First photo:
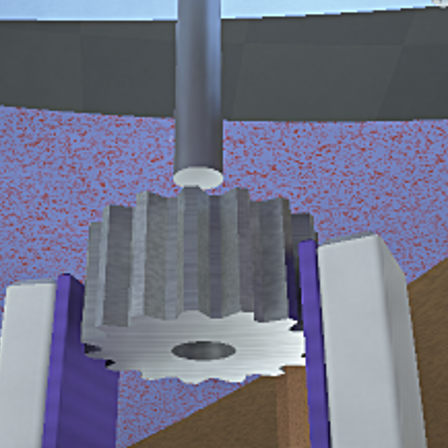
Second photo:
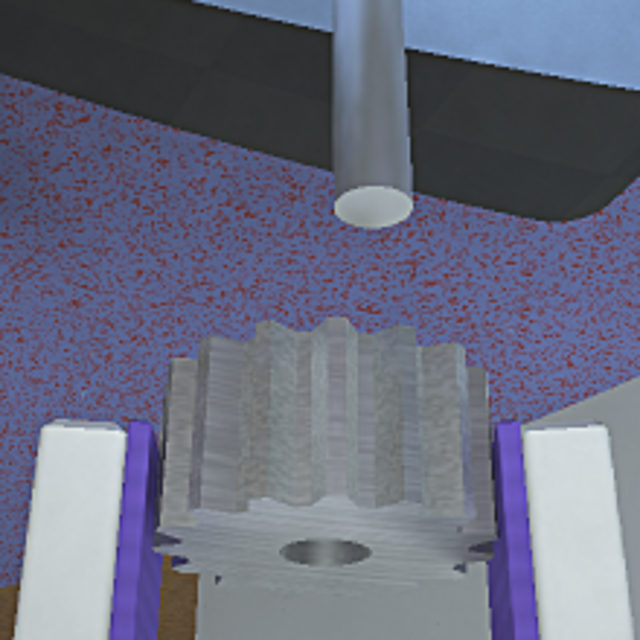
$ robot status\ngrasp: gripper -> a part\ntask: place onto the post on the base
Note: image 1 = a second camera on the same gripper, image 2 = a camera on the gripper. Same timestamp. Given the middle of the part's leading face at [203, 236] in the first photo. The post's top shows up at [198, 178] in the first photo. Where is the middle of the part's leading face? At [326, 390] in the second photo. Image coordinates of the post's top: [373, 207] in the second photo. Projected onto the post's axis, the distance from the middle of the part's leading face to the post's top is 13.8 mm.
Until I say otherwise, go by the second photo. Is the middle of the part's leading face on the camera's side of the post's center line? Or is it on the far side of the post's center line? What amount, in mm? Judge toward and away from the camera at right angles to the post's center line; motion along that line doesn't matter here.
far side, 9 mm

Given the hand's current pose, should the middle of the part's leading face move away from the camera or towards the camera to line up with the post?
towards

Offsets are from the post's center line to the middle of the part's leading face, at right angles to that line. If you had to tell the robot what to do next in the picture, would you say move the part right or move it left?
I'd say move it right.

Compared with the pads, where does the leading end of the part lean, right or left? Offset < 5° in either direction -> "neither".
neither

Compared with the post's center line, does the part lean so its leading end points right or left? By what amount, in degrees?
0°
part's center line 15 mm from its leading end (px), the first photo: [203, 348]
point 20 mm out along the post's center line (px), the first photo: [198, 309]
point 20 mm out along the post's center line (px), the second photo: [378, 412]
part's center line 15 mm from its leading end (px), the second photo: [324, 549]
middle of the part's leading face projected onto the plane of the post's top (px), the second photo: [326, 258]
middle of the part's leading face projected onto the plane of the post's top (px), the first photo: [203, 144]

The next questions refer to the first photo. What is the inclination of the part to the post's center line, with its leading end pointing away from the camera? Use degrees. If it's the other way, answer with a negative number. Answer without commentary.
0
